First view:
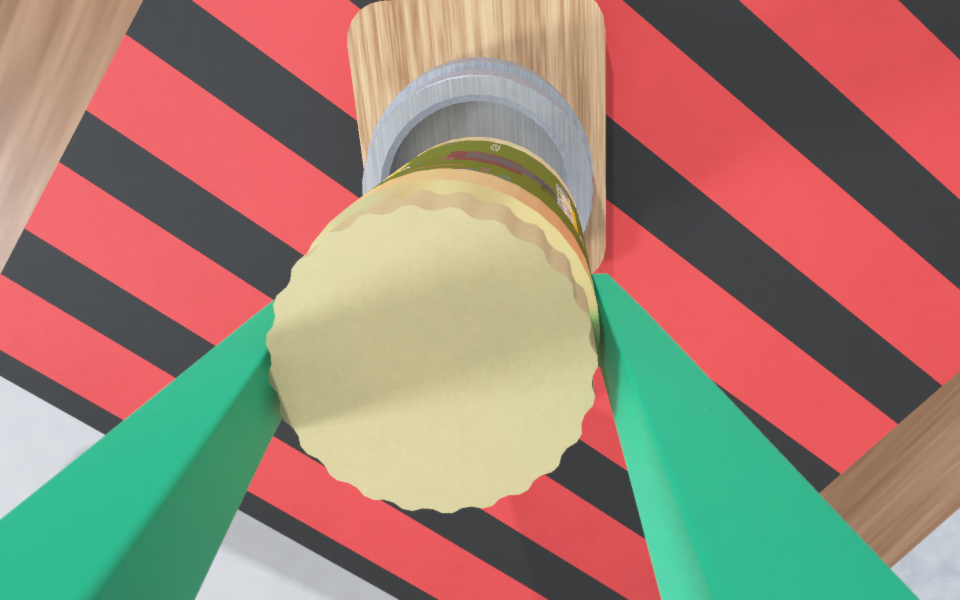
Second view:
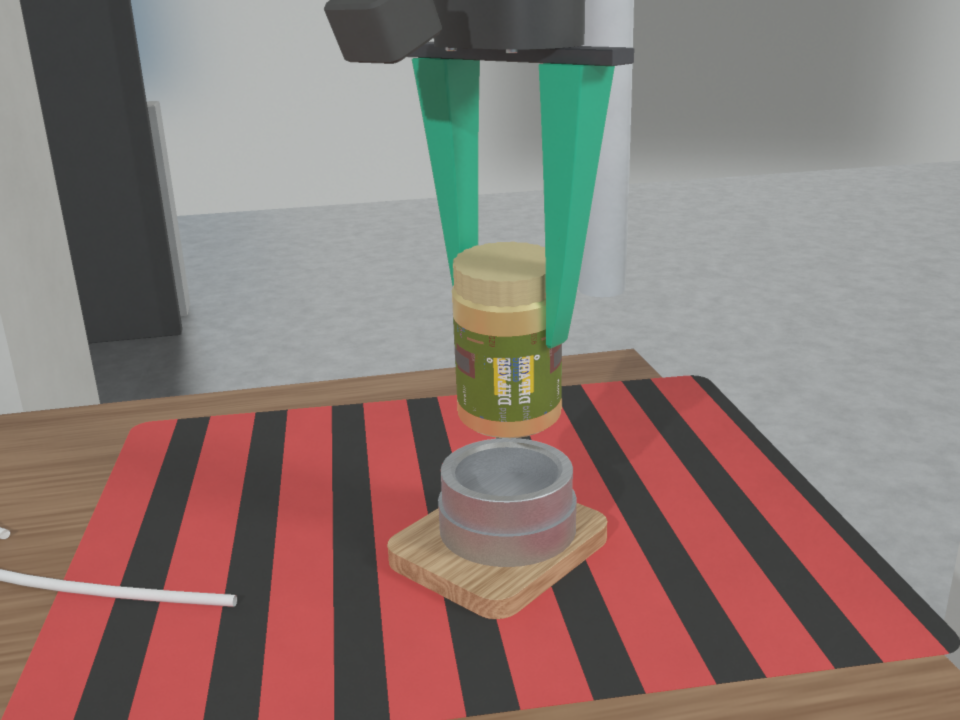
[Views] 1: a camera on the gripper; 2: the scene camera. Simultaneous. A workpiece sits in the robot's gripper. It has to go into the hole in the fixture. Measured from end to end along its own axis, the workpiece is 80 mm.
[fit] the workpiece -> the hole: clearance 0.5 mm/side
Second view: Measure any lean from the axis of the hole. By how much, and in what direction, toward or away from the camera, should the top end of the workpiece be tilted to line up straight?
6° away from the camera
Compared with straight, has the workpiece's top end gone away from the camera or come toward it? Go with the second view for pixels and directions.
Toward
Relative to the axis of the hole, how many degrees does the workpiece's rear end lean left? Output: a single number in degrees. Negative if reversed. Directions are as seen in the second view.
0
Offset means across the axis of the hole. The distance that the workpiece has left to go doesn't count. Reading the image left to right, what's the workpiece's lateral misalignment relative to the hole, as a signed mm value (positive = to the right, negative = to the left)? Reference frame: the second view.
+1.9 mm
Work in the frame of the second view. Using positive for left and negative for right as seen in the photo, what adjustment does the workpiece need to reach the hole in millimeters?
+1.9 mm
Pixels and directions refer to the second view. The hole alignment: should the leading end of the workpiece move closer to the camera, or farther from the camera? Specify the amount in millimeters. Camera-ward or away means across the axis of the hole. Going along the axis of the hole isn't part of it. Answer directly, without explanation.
closer, 3.4 mm
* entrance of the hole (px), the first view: (477, 195)
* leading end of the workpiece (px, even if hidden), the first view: (479, 239)
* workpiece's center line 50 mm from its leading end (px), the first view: (454, 303)
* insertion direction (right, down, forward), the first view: [0.01, -0.38, 0.92]
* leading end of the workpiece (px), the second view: (509, 412)
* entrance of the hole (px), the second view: (506, 467)
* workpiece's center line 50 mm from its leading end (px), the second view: (507, 320)
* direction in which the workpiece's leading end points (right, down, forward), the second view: [0.03, 0.88, 0.47]
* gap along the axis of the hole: 28.8 mm
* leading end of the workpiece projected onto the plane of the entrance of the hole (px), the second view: (510, 464)
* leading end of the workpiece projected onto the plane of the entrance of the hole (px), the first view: (481, 208)
